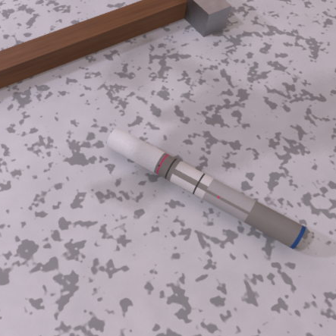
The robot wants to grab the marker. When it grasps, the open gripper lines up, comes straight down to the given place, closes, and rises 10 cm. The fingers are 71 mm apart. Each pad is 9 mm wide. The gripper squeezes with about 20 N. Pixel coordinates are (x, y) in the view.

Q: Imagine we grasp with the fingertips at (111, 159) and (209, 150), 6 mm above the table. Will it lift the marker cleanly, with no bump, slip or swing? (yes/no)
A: yes
